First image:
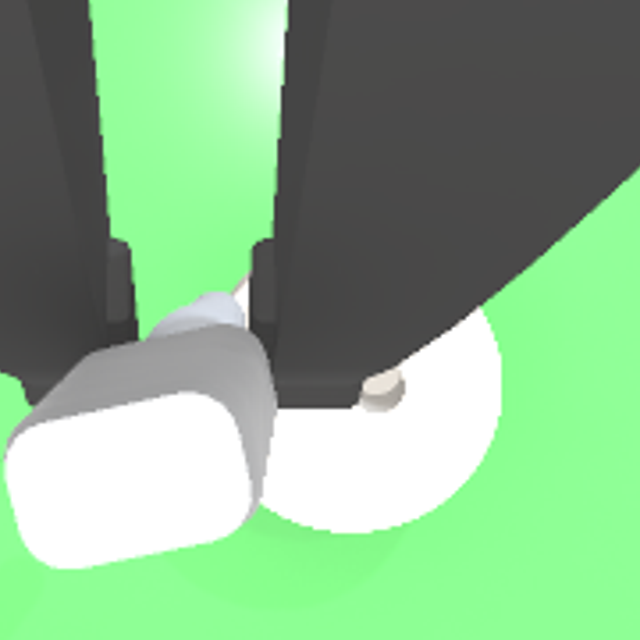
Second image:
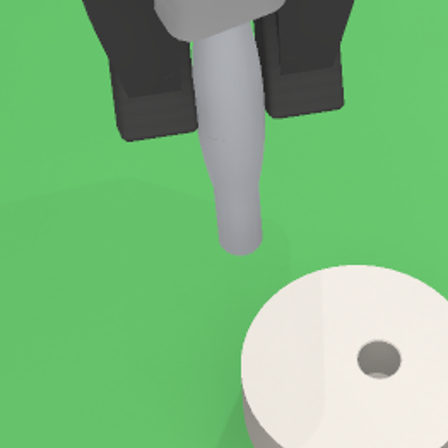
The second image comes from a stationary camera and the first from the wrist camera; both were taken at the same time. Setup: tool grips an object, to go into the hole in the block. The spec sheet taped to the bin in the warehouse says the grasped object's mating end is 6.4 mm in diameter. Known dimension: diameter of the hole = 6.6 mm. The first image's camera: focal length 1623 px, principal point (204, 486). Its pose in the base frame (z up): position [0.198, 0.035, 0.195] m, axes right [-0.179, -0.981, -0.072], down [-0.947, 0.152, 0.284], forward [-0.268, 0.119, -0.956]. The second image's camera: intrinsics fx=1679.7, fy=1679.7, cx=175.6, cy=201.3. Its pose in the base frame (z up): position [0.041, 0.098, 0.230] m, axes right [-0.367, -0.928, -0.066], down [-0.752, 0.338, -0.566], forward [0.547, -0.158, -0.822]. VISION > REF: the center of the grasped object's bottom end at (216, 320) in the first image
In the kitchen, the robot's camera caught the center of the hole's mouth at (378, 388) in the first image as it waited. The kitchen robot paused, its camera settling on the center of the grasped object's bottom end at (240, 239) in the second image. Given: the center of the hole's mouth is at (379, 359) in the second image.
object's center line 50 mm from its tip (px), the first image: (171, 401)
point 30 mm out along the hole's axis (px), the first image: (387, 453)
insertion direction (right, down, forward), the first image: [0.07, -0.28, 0.96]
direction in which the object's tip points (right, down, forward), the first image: [0.08, -0.22, 0.97]
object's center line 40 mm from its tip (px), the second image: (224, 52)
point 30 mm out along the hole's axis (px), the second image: (386, 253)
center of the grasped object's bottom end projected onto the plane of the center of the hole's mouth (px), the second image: (245, 316)
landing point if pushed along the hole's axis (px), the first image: (228, 286)
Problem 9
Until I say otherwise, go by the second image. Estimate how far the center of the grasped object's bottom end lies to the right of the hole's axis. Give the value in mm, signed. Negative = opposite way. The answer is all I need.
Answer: -21
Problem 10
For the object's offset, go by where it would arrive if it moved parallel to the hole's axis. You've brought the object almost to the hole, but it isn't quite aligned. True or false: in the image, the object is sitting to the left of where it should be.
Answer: True
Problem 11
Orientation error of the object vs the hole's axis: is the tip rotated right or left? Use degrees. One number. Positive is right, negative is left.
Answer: +1
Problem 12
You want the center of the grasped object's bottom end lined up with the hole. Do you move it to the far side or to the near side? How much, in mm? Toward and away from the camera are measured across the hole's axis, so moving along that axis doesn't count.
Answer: near side, 8 mm
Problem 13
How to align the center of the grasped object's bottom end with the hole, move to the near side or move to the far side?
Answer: near side
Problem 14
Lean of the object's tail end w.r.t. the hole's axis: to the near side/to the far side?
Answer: far side
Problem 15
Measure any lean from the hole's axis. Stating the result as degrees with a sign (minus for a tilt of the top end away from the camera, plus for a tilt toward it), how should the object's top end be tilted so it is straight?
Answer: +3°
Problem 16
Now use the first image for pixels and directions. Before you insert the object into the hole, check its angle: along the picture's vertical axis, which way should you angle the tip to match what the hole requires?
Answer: Up
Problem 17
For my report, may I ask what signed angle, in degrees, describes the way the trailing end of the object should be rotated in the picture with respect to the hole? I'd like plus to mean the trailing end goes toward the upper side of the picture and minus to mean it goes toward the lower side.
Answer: -4°
